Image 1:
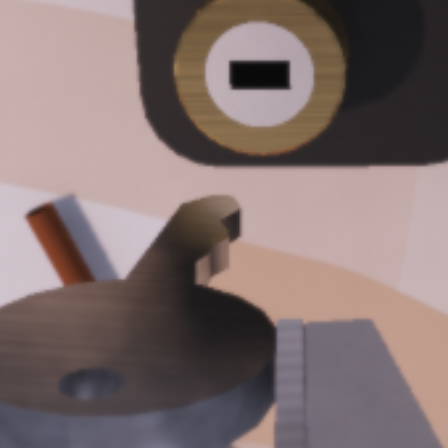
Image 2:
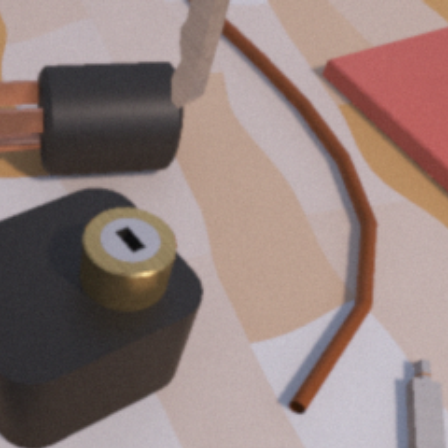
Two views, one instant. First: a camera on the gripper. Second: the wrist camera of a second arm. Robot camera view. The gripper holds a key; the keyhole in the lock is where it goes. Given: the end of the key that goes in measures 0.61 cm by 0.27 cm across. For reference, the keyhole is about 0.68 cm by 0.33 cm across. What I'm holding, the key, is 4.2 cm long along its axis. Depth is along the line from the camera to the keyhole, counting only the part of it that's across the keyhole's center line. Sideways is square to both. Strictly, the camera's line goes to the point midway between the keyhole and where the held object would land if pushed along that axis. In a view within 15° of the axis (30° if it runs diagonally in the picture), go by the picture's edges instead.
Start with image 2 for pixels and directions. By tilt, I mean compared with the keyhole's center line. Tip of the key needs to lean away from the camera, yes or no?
No
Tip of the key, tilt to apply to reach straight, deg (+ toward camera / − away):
5°
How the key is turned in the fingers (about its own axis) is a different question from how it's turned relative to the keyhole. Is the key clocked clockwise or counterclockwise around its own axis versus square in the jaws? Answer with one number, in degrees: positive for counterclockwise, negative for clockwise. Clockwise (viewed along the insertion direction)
-4
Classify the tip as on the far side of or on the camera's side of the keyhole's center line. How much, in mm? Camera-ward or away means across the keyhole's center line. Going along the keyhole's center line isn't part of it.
3 mm to the far side
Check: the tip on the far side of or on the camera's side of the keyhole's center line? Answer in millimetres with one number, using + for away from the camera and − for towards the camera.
3
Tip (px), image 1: (222, 209)
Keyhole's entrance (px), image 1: (259, 75)
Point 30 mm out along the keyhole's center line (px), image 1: (225, 165)
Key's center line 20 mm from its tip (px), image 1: (166, 295)
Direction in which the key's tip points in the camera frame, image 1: [0.05, -0.29, 0.96]
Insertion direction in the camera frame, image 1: [-0.03, -0.33, 0.94]
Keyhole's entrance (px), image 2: (130, 239)
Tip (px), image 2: (182, 102)
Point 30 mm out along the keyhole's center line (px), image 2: (156, 95)
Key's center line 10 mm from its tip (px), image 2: (197, 41)
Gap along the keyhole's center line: 28 mm
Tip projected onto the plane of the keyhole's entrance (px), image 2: (152, 233)
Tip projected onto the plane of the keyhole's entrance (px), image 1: (254, 118)
